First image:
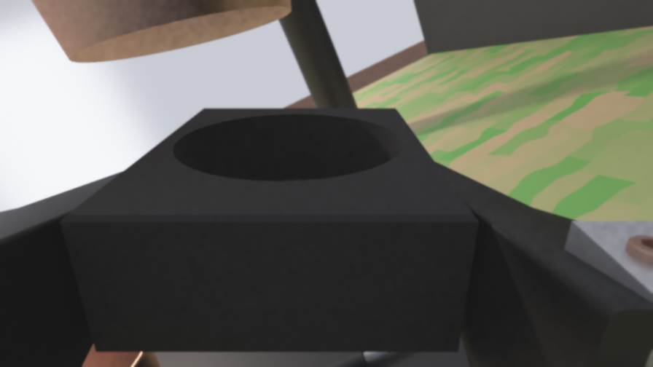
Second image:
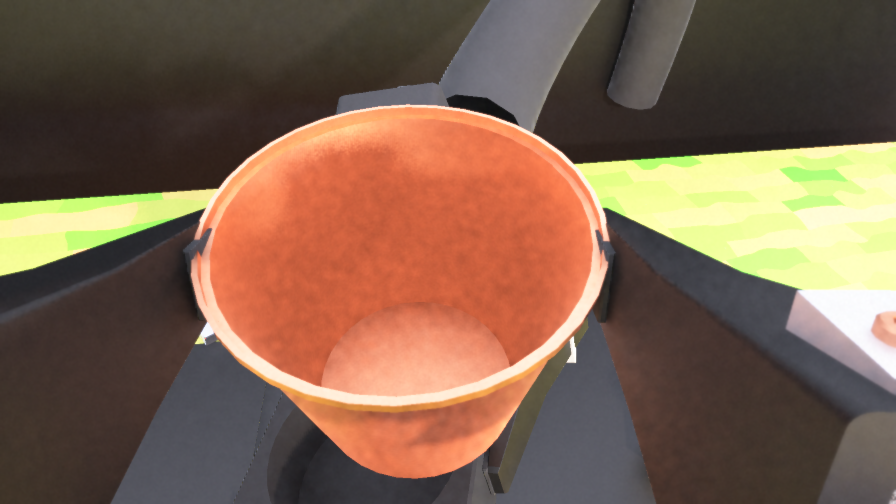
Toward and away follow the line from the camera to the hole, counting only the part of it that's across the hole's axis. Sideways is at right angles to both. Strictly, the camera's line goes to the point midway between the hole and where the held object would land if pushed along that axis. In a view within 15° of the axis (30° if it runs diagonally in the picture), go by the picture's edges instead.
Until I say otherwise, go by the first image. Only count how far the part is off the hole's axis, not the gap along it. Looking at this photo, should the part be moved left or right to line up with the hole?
It should be moved right.
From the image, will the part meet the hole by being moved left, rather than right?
No
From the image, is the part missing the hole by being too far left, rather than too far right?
Yes
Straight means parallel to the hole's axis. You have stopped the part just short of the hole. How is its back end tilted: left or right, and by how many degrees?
Left, 12°
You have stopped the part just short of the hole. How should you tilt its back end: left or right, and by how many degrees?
Right, 12°
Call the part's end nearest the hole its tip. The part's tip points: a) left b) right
b
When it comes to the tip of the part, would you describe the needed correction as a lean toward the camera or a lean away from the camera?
Away
